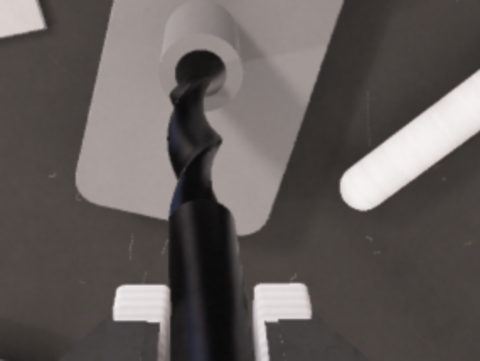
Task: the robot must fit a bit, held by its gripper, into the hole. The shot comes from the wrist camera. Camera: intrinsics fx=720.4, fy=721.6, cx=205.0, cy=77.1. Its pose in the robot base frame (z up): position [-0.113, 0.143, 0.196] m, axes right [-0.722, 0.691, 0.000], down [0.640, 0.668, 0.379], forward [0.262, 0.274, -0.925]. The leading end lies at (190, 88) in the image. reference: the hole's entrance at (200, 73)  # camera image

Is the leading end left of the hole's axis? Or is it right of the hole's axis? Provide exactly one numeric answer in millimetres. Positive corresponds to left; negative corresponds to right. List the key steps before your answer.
Leading end at (190, 88), hole at (200, 73)
Gap along the axis ≈ 2.6 mm
Pushed straight in, it lands at (190, 83)
Its miss has a component of 9.6 px left
Scale that way ≈ 4.36 px/mm
Offset = 9.6 / 4.36 = 2.2 mm
So: 2.2
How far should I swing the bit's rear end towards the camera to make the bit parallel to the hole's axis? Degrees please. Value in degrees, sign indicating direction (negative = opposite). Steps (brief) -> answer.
If it were straight, the bit would be seen about 23° from end-on
It's seen about 27° from end-on
Its rear end leans 27 - 23 = 4° farther from the camera, so its leading end points closer to the camera
So: 4
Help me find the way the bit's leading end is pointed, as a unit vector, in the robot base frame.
[-0.01, -0.09, -1.00]
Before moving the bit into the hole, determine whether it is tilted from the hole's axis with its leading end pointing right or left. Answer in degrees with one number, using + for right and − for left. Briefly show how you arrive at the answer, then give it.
Leading end at (190, 88)
50 mm back along its center line: (201, 225)
If it were straight, that would be at (184, 208)
The difference has a component of 17.3 px right
At about 6.11 px/mm, that's 17.3 / 6.11 = 2.8 mm
Its rear end leans asin(2.8 / 50) = 3° that way, so its leading end points left
So: -3
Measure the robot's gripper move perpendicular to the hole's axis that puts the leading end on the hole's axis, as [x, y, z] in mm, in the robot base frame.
[-3.3, -0.2, 0.0]
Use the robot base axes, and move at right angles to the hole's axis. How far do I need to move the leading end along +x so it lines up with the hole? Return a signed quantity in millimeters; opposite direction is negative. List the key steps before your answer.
Move right ≈ 2.2 mm, along [-0.70, 0.72, 0.00]
Move farther from the camera ≈ -2.5 mm, along [0.72, 0.70, 0.00]
x: 2.2 × -0.7 + -2.5 × 0.72 = -3.3 mm
So: -3.3
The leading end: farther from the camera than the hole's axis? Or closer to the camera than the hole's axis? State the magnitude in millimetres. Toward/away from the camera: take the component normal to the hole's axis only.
2.5 mm farther
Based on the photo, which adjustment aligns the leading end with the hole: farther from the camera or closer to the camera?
closer
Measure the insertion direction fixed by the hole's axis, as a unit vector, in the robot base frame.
[0.00, 0.00, -1.00]
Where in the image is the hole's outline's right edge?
(226, 74)
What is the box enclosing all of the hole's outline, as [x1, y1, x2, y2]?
[174, 49, 226, 97]
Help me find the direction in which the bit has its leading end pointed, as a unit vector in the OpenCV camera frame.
[-0.05, -0.44, 0.90]
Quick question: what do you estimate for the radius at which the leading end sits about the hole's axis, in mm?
3.3
